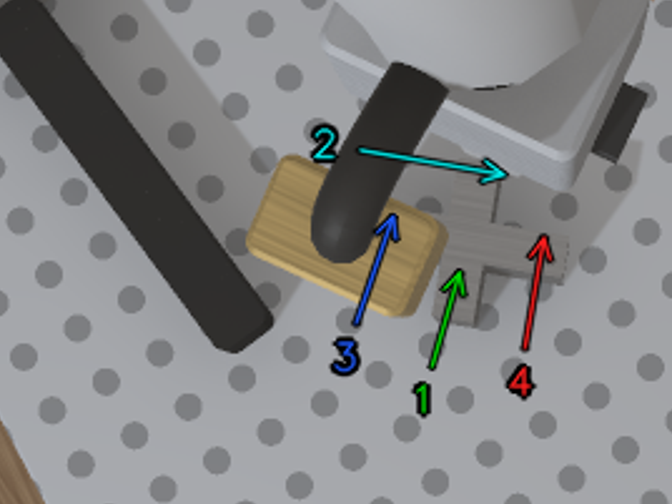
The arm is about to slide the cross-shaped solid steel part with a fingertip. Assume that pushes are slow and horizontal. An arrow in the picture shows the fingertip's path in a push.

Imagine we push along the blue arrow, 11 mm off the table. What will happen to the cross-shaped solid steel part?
It slides, and turns clockwise by about 30° (seen from above).
